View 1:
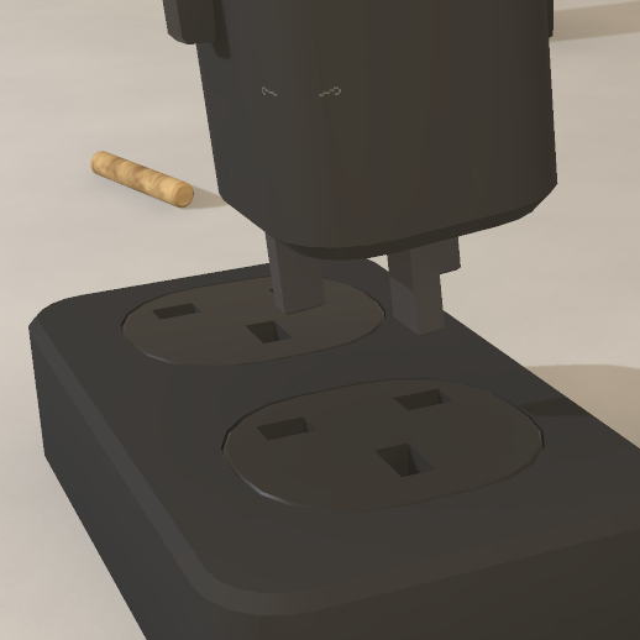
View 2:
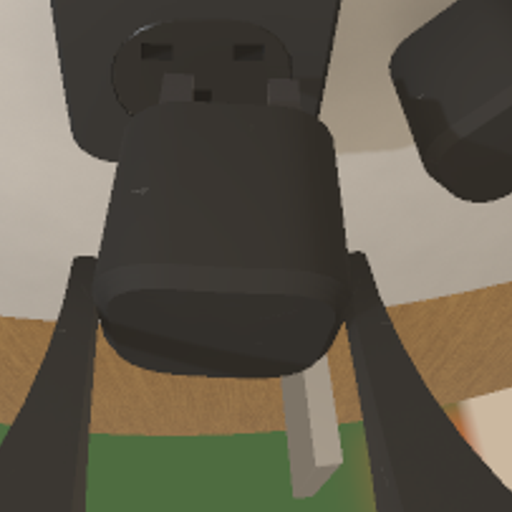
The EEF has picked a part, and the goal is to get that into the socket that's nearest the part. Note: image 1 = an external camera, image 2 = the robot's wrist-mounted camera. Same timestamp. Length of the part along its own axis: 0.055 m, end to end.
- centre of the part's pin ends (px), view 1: (396, 308)
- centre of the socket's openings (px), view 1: (382, 438)
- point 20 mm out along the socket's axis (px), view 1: (378, 306)
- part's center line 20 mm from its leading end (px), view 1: (381, 174)
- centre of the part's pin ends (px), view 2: (228, 112)
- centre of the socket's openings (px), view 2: (202, 81)
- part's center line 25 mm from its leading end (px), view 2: (225, 203)
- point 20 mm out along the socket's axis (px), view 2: (204, 141)
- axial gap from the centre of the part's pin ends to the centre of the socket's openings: 0.0166 m
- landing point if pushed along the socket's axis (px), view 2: (225, 63)
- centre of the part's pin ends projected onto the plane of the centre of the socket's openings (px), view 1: (399, 415)
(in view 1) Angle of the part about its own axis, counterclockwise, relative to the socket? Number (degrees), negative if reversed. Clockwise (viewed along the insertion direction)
0
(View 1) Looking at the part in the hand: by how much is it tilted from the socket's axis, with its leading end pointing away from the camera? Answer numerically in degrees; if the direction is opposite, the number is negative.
1
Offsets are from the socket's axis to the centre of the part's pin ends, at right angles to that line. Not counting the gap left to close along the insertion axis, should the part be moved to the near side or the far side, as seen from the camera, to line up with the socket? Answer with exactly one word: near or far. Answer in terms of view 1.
near
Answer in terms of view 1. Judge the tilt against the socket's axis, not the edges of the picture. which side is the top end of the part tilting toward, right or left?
left
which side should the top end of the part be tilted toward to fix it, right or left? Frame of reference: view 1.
right
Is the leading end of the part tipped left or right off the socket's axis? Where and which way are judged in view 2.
right
